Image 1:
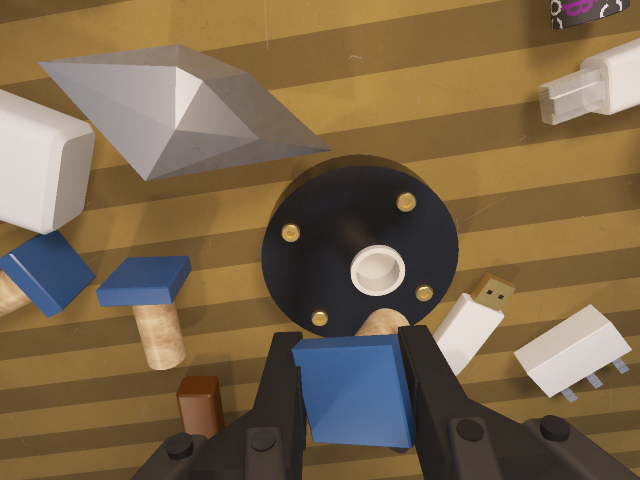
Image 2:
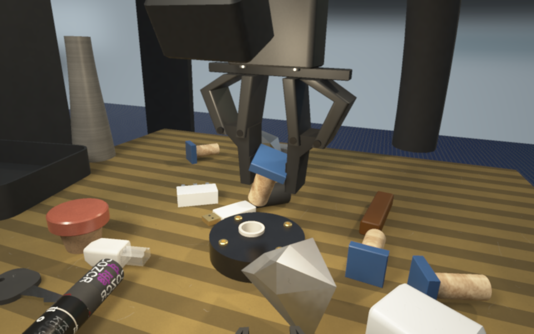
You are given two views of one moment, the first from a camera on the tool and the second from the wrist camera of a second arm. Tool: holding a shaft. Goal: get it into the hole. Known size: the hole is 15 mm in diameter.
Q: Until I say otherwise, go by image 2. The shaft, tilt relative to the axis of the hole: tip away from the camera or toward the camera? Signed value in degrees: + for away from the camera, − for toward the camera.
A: 22.0
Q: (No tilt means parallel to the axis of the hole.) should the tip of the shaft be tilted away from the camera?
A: no
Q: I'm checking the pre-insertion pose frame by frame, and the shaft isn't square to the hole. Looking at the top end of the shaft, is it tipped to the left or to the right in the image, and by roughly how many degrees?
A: To the right, about 14.0°
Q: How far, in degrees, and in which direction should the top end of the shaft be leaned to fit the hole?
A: 14.0° to the left
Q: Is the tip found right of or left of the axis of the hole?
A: right
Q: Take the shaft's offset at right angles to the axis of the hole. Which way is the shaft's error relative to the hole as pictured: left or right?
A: Right
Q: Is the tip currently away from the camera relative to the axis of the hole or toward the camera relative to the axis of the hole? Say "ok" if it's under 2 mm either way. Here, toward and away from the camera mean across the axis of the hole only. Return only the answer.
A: away
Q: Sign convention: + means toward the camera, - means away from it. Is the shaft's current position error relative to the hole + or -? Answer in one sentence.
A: The error is -.
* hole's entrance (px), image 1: (377, 272)
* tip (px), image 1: (387, 330)
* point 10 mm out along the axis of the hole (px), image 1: (382, 287)
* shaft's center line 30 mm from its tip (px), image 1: (360, 377)
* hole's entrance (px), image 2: (251, 227)
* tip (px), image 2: (257, 198)
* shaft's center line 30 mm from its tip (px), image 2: (269, 169)
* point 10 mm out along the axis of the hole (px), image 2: (251, 215)
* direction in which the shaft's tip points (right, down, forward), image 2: [-0.28, 0.72, 0.64]
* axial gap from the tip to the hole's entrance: 18.4 mm
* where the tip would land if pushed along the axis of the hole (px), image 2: (257, 220)
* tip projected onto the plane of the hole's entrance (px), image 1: (379, 298)
